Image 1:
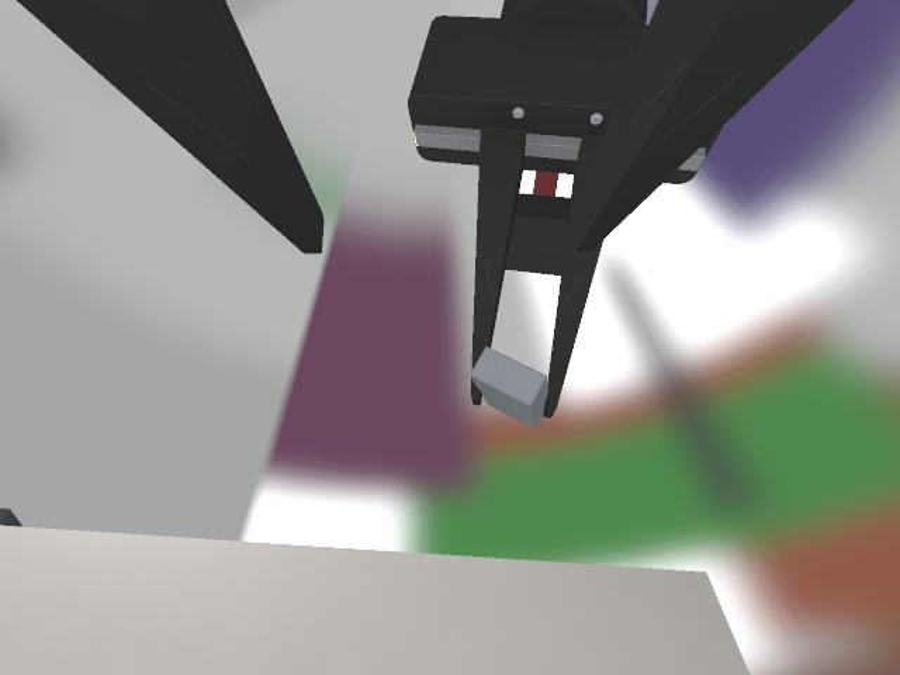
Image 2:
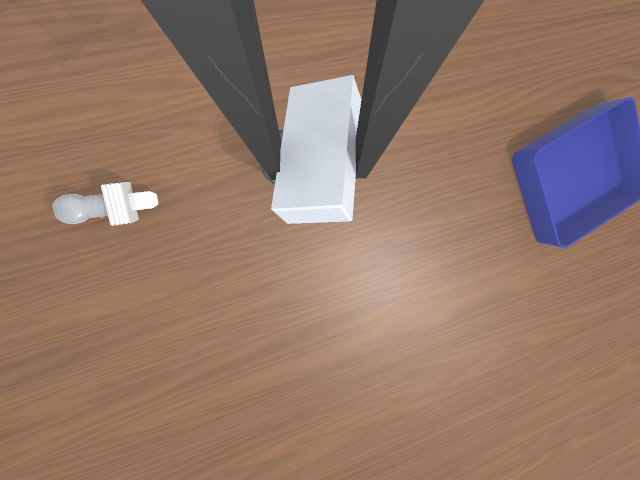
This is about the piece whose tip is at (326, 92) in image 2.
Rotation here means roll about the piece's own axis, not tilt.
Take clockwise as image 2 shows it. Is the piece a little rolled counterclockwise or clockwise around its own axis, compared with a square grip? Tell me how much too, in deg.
Counterclockwise, 19 degrees

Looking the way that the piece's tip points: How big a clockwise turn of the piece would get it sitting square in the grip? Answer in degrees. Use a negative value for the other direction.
+19
